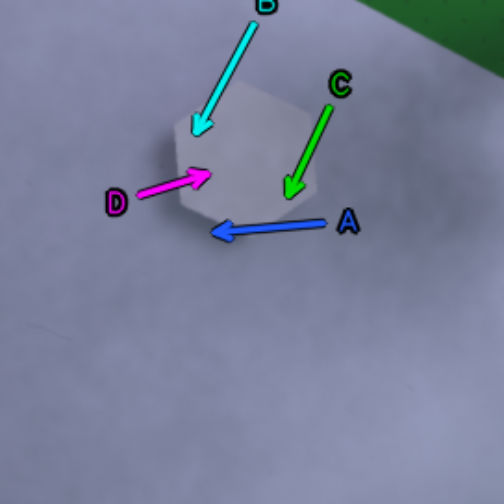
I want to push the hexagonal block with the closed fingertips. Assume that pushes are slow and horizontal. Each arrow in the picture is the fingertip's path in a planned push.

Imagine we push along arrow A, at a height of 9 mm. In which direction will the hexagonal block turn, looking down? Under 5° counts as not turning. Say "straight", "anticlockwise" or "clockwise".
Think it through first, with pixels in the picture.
The push goes from [323, 223] to [215, 232].
In the picture, it goes mostly left.
The center of mass is at [244, 160].
The push's line passes below the center of mass.
Pushing left, below the center of mass, turns it clockwise.
Answer: clockwise
